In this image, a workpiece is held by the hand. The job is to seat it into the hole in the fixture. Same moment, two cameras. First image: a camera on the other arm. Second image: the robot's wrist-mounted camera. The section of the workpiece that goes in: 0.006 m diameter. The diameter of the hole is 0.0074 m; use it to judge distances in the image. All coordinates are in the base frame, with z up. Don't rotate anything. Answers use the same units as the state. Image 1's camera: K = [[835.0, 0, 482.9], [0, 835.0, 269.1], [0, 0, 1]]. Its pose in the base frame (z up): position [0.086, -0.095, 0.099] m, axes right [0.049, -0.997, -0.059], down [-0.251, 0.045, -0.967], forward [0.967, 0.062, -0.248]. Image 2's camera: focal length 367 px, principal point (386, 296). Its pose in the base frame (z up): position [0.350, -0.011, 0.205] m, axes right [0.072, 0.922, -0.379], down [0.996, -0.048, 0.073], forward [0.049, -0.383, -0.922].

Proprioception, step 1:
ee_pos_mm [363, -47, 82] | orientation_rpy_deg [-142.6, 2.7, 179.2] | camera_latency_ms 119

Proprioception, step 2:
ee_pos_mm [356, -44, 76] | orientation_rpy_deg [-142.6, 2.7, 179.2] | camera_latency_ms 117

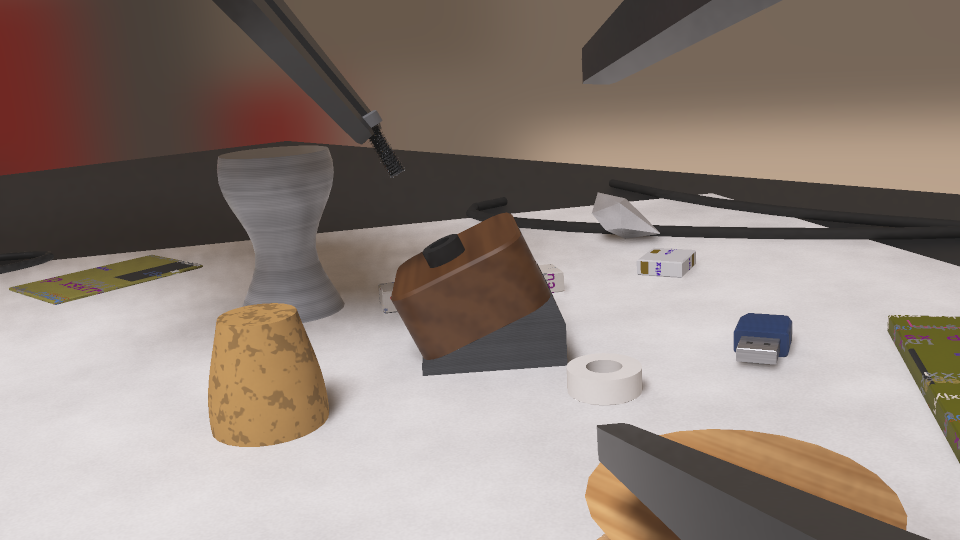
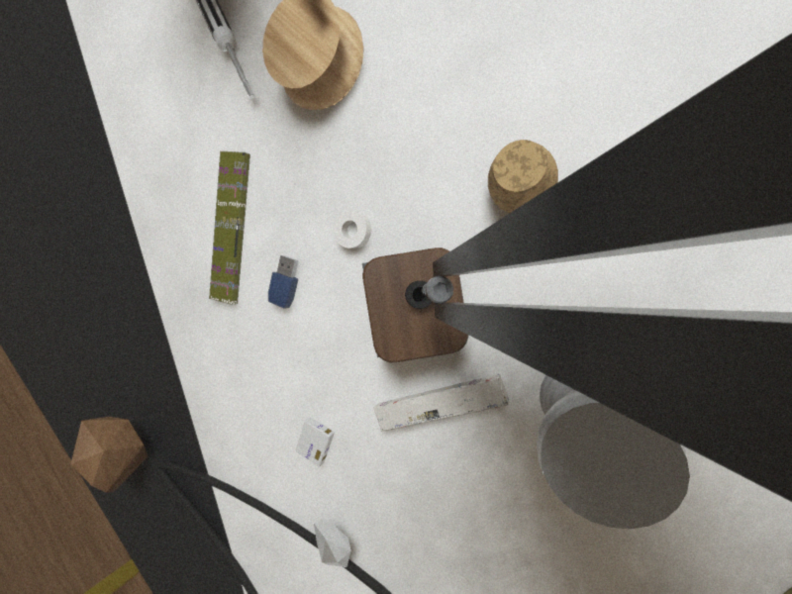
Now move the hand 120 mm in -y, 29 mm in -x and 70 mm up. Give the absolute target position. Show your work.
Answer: Now at [356, -44, 76]
Move by [-29, -120, 70]
x: 356 - 29 = 327
y: -44 - 120 = -164
z: 76 + 70 = 146
Answer: [327, -164, 146]
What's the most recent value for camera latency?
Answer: 117 ms
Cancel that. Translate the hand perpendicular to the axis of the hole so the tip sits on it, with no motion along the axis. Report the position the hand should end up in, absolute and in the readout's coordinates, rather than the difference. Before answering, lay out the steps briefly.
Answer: Now at [356, -44, 76]
Move by [2, -1, 0]
x: 356 + 2 = 358
y: -44 - 1 = -45
z: 76 + 0 = 76
Answer: [358, -45, 76]
